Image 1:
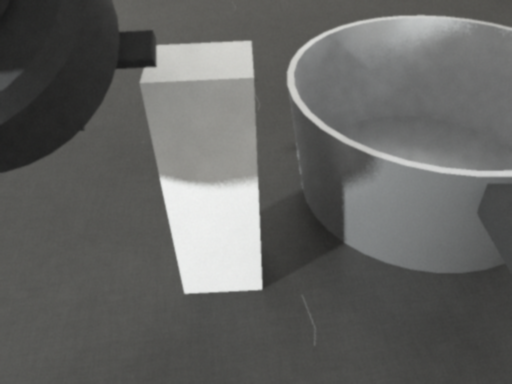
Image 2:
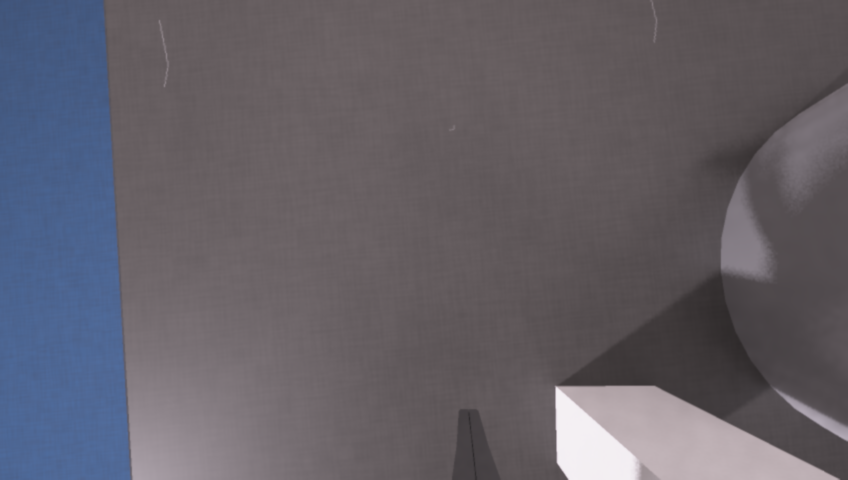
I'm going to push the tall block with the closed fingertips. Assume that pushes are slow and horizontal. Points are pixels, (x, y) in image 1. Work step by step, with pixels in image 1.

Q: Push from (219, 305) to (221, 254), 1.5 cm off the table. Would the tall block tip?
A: Center of mass: (213, 183)
The push is 1.5 cm up, and the edge of the base is 1.4 cm past the center of mass.
Tipping takes table friction over about 0.9, and most tables have less.
Answer: No
